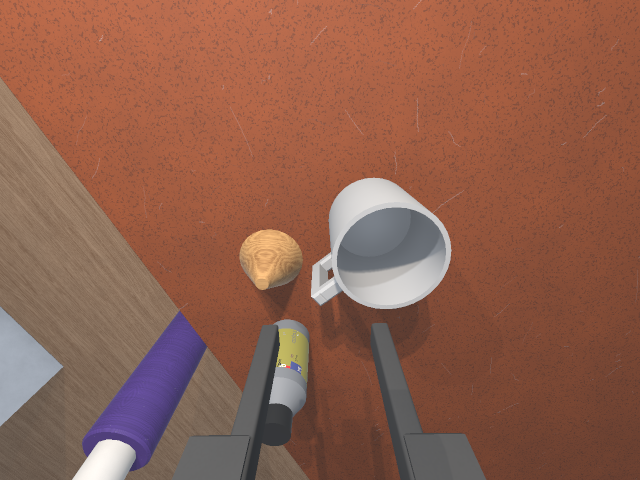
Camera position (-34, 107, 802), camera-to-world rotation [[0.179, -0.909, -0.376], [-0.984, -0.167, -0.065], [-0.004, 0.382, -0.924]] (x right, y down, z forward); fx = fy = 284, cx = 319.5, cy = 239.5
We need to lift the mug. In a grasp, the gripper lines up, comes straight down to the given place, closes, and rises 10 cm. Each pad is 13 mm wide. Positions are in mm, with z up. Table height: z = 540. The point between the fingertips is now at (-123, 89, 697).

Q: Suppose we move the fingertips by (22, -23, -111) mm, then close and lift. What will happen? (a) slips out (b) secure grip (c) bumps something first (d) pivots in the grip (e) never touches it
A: b
